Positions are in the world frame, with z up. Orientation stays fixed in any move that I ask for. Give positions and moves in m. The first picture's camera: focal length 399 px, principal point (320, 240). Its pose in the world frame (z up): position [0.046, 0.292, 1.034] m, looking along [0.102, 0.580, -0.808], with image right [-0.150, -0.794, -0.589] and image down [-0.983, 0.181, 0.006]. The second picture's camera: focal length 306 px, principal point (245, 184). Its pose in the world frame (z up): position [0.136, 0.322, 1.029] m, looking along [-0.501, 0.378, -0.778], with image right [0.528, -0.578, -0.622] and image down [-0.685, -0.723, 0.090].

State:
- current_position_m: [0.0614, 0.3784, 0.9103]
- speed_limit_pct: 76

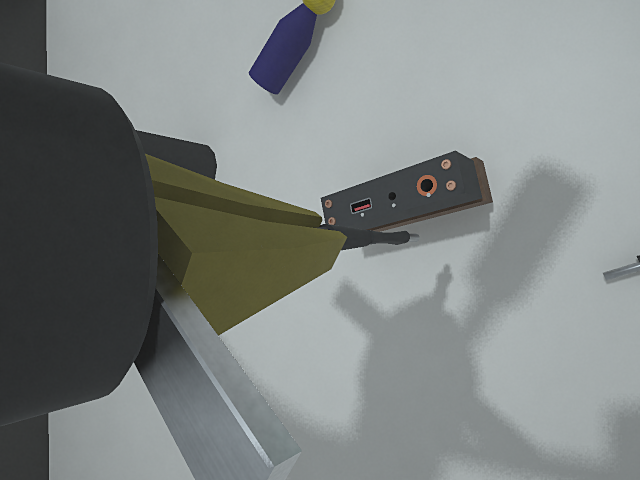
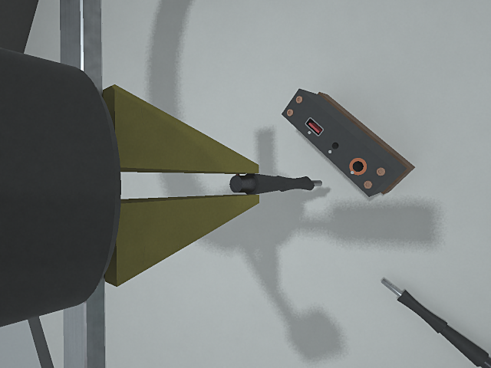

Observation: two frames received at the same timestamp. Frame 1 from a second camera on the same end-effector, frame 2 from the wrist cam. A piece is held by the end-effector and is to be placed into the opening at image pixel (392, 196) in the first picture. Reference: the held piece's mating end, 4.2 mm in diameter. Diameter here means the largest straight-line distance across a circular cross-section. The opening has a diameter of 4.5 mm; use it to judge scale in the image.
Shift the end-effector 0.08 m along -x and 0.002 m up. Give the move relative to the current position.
[-0.0800, 0.0000, 0.0020]
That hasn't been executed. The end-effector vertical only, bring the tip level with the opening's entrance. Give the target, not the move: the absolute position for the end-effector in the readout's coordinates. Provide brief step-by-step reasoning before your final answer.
Now at [0.0614, 0.3784, 0.9103]
Move by [0.0000, 0.0000, -0.0016]
x: 0.0614 + 0.0000 = 0.0614
y: 0.3784 + 0.0000 = 0.3784
z: 0.9103 - 0.0016 = 0.9087
Answer: [0.0614, 0.3784, 0.9087]
